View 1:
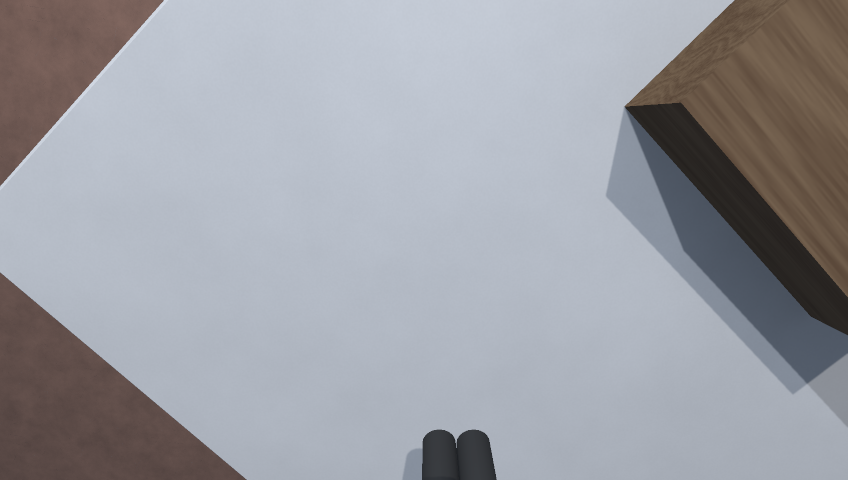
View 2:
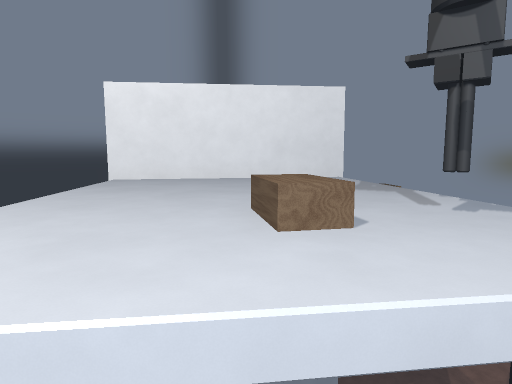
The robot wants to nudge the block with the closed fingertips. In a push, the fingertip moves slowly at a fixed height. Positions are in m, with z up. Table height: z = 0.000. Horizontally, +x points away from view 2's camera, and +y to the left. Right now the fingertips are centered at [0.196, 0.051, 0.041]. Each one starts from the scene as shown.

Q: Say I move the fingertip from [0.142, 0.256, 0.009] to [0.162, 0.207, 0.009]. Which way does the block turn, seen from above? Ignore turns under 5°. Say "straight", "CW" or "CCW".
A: CCW

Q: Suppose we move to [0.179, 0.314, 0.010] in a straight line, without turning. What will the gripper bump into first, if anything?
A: The block

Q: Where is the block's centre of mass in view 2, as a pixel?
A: [294, 197]

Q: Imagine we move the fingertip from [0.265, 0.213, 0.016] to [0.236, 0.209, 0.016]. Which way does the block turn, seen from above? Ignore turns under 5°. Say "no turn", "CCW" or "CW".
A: no turn

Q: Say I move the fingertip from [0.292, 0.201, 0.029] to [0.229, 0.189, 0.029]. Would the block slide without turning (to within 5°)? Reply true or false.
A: false

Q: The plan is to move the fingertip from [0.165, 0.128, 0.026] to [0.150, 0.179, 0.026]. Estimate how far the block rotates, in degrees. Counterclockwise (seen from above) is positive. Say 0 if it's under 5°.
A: -19

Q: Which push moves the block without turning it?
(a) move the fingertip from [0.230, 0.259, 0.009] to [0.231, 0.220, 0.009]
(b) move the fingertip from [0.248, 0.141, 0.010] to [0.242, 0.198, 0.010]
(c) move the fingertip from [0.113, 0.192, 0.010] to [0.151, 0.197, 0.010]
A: (c)

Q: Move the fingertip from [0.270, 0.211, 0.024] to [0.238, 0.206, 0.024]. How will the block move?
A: It slides along with almost no turn.

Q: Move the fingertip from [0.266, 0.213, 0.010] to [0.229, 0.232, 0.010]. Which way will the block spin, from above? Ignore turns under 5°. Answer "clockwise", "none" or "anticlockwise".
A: anticlockwise
